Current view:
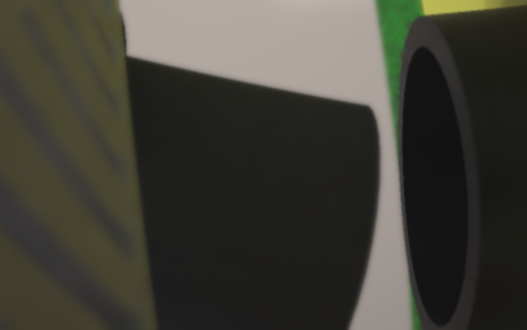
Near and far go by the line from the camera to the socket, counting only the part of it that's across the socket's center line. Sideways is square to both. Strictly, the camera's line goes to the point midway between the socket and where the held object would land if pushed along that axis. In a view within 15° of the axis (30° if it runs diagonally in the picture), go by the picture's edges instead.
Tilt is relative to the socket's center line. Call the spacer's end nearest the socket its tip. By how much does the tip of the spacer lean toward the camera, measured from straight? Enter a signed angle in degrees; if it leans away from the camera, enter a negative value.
-8°
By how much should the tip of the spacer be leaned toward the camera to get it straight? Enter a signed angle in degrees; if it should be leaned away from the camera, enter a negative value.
8°
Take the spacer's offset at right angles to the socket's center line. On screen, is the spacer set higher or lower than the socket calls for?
lower
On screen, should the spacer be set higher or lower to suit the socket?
higher
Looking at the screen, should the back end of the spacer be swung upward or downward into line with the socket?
downward
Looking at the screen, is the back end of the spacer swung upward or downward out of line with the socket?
upward
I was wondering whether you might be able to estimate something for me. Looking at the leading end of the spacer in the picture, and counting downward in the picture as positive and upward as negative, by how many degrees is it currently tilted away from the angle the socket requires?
+13°
